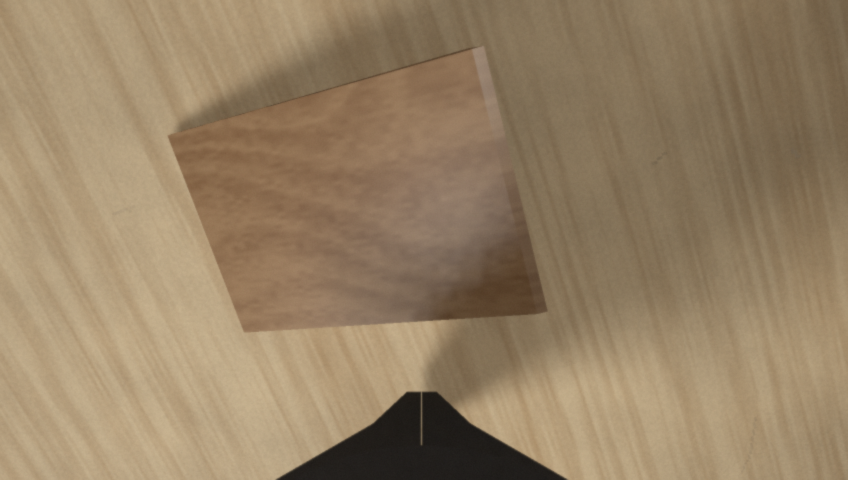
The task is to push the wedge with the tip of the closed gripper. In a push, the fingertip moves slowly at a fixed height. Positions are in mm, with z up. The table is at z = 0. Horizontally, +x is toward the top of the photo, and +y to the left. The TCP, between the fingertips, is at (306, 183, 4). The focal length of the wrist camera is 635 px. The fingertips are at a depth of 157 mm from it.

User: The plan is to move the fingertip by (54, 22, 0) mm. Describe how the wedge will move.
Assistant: It slides, and turns clockwise by about 25° (seen from above).

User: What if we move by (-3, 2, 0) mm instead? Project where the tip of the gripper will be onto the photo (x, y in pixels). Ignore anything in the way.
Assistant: (414, 423)

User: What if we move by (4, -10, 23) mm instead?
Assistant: (468, 454)
